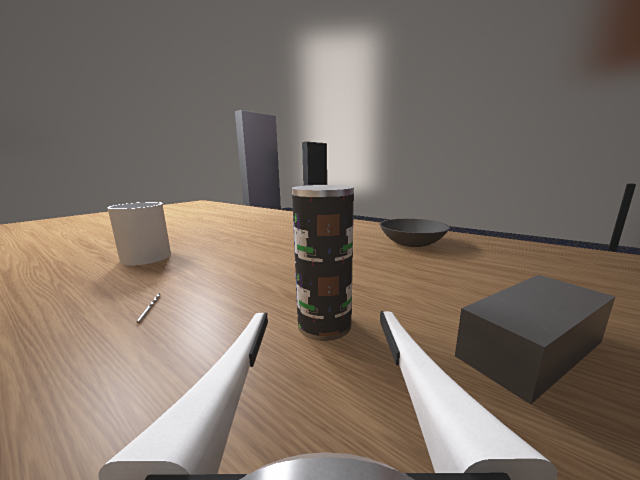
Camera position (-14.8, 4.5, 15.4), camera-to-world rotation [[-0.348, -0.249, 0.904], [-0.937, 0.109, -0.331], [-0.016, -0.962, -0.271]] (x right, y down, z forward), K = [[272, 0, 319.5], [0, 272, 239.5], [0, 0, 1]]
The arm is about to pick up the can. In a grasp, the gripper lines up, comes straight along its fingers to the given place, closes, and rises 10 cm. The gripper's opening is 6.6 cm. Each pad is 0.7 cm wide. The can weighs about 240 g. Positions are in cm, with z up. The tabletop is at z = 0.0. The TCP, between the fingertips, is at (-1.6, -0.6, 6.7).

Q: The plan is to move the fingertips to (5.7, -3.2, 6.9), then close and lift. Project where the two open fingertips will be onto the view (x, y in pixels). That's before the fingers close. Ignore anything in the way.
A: (283, 265) and (360, 264)

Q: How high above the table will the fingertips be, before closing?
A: 6.9 cm

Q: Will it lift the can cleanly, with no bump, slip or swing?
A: No

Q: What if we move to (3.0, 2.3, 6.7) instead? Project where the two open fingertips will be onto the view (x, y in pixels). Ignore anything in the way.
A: (215, 292) and (308, 291)

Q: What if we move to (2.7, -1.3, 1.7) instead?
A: (272, 344) and (355, 343)

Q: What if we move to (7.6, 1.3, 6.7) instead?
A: (228, 268) and (304, 267)

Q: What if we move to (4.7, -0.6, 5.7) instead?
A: (255, 288) and (337, 287)
